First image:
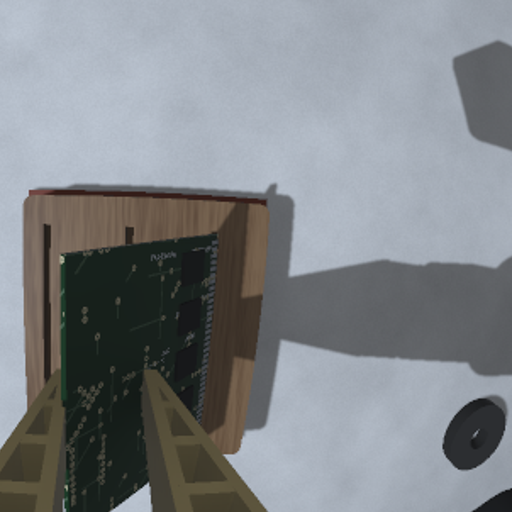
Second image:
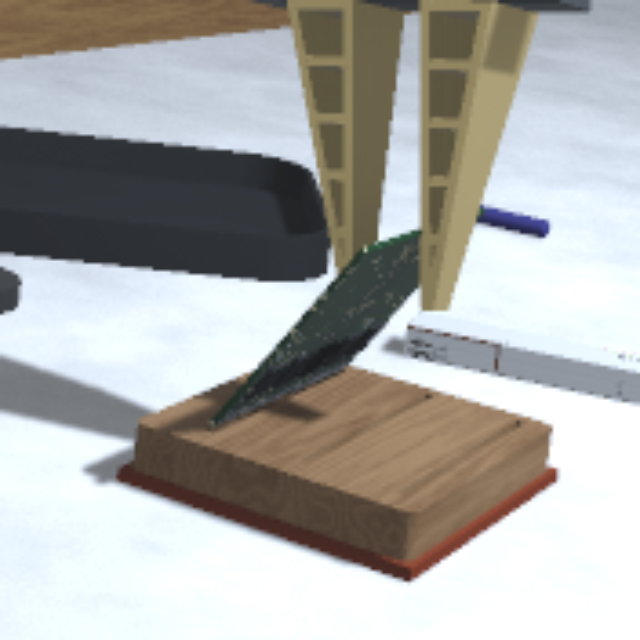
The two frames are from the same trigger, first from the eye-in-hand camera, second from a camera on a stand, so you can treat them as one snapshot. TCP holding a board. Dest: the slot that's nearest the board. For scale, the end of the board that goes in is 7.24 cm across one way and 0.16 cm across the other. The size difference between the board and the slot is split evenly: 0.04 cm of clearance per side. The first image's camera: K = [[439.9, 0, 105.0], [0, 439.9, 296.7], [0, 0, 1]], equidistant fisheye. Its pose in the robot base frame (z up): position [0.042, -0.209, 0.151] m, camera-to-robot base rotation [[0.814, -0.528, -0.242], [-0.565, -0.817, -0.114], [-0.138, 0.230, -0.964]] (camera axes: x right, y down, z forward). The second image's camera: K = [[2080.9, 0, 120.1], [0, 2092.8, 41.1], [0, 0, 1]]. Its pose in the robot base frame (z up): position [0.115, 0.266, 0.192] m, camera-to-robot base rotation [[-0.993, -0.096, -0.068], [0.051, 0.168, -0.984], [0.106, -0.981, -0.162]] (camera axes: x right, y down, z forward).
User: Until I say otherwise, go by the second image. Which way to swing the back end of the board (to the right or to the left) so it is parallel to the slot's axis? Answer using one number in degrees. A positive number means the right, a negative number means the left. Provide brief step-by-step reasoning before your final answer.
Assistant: Leading end at [280, 394]
50 mm back along its center line: [395, 265]
If it were straight, that would be at [303, 210]
The difference has a component of 97.5 px to the right
At about 3.93 px/mm, that's 97.5 / 3.93 = 24.8 mm
Its back end leans asin(24.8 / 50) = 30° that way, so its leading end points to the left
Answer: -30
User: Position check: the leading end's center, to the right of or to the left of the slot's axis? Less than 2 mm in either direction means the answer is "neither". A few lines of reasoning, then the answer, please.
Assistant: Leading end at [280, 394], slot at [280, 399]
Gap along the axis ≈ 1.0 mm
Pushed straight in, it lands at [279, 398]
Its miss has a component of 0.8 px to the left
Scale that way ≈ 3.82 px/mm
Offset = 0.8 / 3.82 = 0.2 mm
Answer: neither
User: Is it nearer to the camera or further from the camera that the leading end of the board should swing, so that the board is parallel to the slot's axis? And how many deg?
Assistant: Nearer, 16°
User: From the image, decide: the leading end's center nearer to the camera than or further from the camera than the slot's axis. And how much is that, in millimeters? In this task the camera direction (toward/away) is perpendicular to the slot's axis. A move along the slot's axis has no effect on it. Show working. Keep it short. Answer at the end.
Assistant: The second image: leading end at [280, 394], slot at [280, 399]
The first image: leading end at [207, 346], slot at [206, 344]
Let g be the gap along the axis, d the offset away from the second image's camera, and s the offset to the right in the second image
s ≈ -0.2 mm
In the second image it looks 1.0 mm out along the axis: 0.95 g + 0.32 d = 1.0
In the first image it looks 0.6 mm out along the axis: 0.34 g + 0.93 d + 0.14 s = 0.6
Solving: g = 0.9 mm, d = 0.3 mm
Answer: Further, 0.3 mm
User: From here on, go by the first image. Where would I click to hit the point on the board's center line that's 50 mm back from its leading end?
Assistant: [105, 401]
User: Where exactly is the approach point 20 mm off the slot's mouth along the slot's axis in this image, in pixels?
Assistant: [211, 368]
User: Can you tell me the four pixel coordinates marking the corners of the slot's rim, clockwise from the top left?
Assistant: [211, 233], [219, 233], [198, 439], [191, 439]
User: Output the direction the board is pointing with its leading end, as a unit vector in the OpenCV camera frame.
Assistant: [0.66, -0.17, 0.73]
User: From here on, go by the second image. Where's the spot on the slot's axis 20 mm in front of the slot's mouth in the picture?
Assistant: [289, 325]
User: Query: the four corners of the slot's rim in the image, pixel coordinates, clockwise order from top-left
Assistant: [206, 429], [338, 369], [346, 371], [215, 432]
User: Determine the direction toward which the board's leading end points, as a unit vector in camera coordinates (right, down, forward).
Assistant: [-0.55, 0.72, 0.41]
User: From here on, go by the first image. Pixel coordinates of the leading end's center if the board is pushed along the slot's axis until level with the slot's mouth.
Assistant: [207, 345]
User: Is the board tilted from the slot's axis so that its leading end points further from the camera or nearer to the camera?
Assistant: Further
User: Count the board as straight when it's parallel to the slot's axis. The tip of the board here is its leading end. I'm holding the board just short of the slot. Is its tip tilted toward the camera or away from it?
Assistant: Away from the camera.
